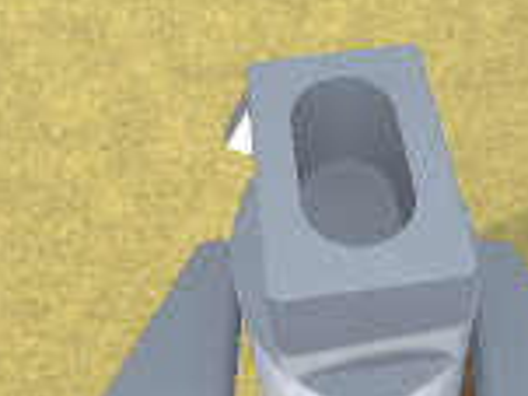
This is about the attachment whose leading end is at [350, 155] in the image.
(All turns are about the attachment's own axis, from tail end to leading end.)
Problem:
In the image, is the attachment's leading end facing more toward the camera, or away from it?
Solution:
Toward
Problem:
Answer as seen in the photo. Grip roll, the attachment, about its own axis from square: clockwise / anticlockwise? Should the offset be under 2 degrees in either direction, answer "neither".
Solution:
Anticlockwise
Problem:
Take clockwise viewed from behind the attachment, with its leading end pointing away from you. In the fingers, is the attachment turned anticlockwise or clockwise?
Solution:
Clockwise
